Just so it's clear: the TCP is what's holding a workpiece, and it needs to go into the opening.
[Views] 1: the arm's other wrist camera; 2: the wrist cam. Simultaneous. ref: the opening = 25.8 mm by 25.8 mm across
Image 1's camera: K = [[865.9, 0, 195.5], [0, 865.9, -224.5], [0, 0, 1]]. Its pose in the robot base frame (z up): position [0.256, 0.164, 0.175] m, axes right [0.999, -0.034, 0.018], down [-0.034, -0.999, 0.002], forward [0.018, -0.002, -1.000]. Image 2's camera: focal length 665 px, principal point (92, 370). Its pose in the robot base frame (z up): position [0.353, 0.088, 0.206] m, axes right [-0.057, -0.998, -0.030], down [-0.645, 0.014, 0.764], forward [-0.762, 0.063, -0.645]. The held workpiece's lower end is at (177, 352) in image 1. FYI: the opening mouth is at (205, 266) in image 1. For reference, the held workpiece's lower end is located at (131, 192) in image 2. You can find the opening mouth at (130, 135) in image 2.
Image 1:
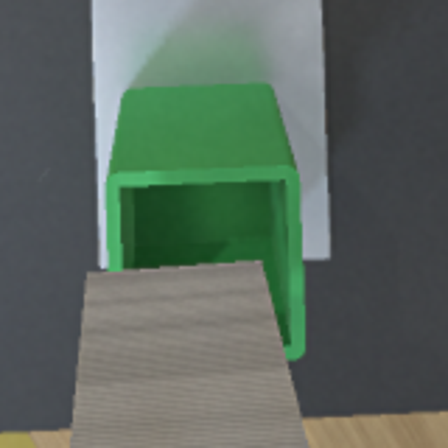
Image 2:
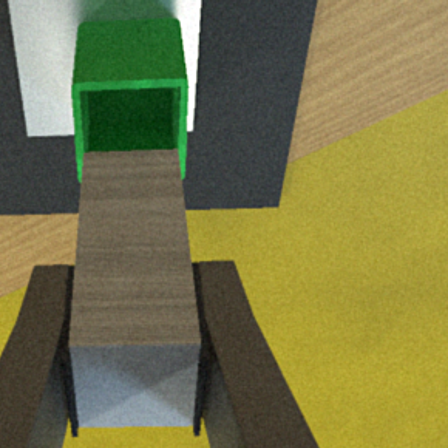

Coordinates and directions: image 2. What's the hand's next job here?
Tilt the workpiece's back end 3 deg further from the camera, pivoting on its tip. Shift the workpiece 4.3 mm nearer to the camera. Then guide it straight in.
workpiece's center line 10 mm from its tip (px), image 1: (181, 408)
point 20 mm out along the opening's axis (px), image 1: (210, 353)
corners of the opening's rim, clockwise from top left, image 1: (119, 186), (286, 179), (291, 346), (124, 353)
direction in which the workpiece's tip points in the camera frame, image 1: [-0.07, 0.00, 1.00]
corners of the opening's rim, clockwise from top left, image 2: (79, 90), (181, 86), (177, 175), (85, 178)
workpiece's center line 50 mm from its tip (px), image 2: (133, 326)
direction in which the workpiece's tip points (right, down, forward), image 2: [0.03, -0.73, 0.68]
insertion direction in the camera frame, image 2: [0.03, -0.76, 0.64]
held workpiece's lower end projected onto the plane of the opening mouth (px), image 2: (130, 149)
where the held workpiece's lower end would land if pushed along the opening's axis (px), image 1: (177, 267)
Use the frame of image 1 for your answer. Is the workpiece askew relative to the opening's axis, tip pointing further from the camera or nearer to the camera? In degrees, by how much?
0 deg
